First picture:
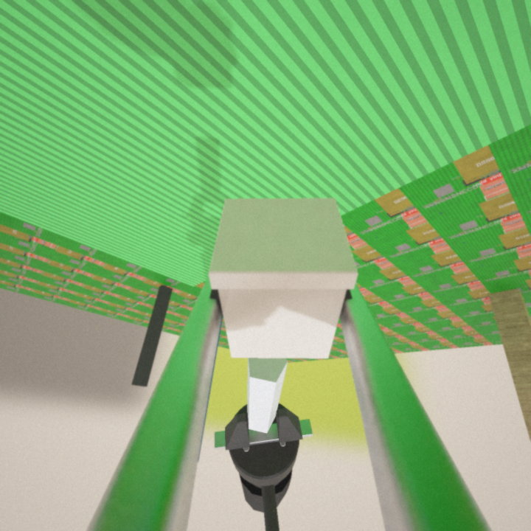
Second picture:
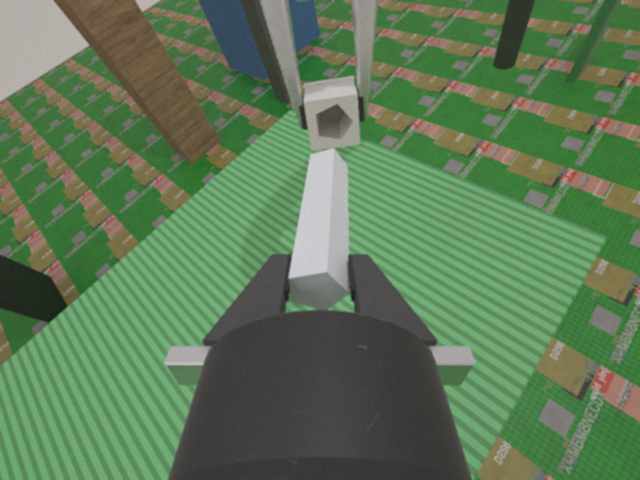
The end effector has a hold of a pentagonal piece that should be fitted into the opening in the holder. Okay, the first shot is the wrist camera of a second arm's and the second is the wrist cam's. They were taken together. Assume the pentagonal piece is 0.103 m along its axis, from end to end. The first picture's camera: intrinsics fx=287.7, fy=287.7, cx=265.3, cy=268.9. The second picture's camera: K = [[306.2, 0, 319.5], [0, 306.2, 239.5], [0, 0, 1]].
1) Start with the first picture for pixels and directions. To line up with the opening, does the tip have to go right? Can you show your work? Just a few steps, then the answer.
Tip at (266, 362), opening at (278, 319)
Gap along the axis ≈ 54.4 mm
Pushed straight in, it lands at (264, 306)
Its miss has a component of 14.0 px left
Scale that way ≈ 2.14 px/mm
Offset = 14.0 / 2.14 = 6.5 mm
Answer: Yes
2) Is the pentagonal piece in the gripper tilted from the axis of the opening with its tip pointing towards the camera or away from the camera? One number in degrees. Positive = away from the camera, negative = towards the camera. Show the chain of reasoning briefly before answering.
Tip at (266, 362)
50 mm back along its center line: (263, 394)
If it were straight, that would be at (267, 396)
The difference has a component of 2.4 px away from the camera
At about 1.38 px/mm, that's 2.4 / 1.38 = 1.7 mm
Its tail end leans asin(1.7 / 50) = 2° that way, so its tip points towards the camera
Answer: -2
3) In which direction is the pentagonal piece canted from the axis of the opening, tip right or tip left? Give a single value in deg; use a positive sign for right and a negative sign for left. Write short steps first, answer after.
Tip at (266, 362)
50 mm back along its center line: (263, 394)
If it were straight, that would be at (267, 396)
The difference has a component of 4.4 px left
At about 1.37 px/mm, that's 4.4 / 1.37 = 3.2 mm
Its tail end leans asin(3.2 / 50) = 4° that way, so its tip points right
Answer: 4
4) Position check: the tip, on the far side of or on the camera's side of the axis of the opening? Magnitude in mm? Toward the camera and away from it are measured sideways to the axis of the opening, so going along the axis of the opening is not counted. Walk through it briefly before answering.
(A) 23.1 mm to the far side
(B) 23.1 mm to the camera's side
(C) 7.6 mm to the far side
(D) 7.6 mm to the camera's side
The first picture: tip at (266, 362), opening at (278, 319)
The second picture: tip at (327, 166), opening at (333, 124)
Let g be the gap along the axis, d the offset away from the first picture's camera, and s the offset to the right in the first picture
s ≈ -6.6 mm
In the first picture it looks 26.0 mm out along the axis: 0.59 g - 0.81 d - 0.03 s = 26.0
In the second picture it looks 25.1 mm out along the axis: 0.33 g + 0.94 d - 0.01 s = 25.1
Solving: g = 54.2 mm, d = 7.6 mm
Answer: C
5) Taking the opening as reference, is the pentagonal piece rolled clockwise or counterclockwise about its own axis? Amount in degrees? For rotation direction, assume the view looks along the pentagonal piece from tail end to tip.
Clockwise, 8°
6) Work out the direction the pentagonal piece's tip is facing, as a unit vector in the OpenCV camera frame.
[0.05, -0.69, -0.72]
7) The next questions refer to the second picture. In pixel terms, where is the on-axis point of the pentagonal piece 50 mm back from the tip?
(323, 212)
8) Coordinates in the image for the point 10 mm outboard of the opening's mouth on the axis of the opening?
(333, 128)
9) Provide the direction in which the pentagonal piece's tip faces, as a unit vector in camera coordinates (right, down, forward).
[0.06, -0.67, 0.74]
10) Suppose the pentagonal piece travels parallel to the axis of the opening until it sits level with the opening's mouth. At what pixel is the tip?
(325, 134)
